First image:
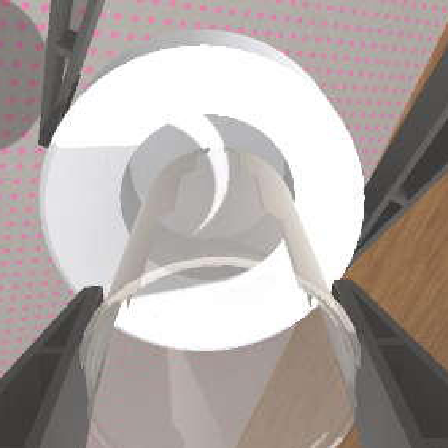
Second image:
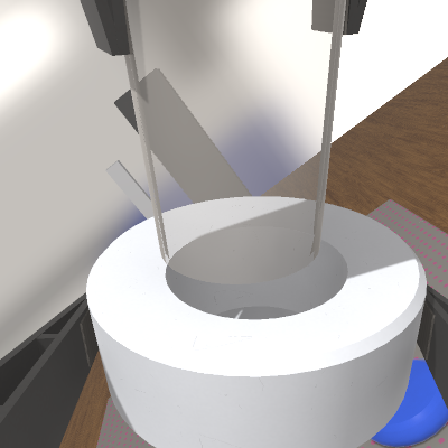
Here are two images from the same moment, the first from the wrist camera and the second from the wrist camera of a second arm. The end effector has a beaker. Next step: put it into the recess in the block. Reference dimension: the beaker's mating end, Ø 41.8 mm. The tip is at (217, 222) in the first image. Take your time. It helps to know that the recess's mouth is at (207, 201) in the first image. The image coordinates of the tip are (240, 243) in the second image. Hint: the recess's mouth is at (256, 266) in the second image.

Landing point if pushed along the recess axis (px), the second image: (241, 261)
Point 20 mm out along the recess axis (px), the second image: (254, 195)
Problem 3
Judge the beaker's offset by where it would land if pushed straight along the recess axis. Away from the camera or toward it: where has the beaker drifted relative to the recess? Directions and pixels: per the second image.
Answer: Away from it
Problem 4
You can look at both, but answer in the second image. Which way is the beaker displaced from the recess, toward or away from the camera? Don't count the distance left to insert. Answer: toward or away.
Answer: away
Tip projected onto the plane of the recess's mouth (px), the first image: (217, 214)
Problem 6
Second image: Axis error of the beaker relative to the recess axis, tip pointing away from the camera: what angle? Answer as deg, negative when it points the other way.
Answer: -1.0
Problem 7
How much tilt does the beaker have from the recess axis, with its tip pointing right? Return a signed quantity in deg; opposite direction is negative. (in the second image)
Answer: -0.2
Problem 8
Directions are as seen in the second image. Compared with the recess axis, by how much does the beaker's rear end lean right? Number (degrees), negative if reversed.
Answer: 0.2
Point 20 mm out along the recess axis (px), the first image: (207, 229)
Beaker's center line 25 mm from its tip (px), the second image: (236, 148)
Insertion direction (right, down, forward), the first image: [0.01, -0.46, 0.89]
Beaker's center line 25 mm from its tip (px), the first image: (218, 263)
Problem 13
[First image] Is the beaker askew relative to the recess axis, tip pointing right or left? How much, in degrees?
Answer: 0.6° right
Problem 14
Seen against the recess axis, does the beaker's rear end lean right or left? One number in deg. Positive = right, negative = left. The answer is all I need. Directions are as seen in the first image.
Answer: -0.6
